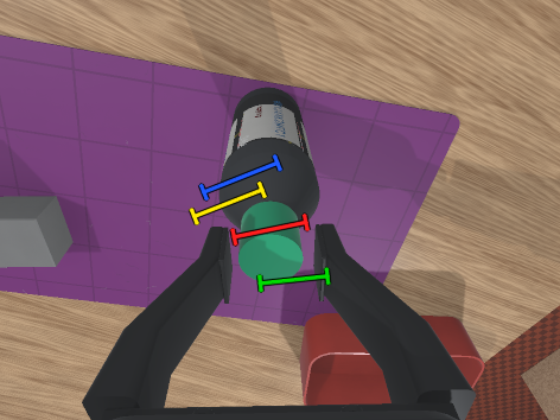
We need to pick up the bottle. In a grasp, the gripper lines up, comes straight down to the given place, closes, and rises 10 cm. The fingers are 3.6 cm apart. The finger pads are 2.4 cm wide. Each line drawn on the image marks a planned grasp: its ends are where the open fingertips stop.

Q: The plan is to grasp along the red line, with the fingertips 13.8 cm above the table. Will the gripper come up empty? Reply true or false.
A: false
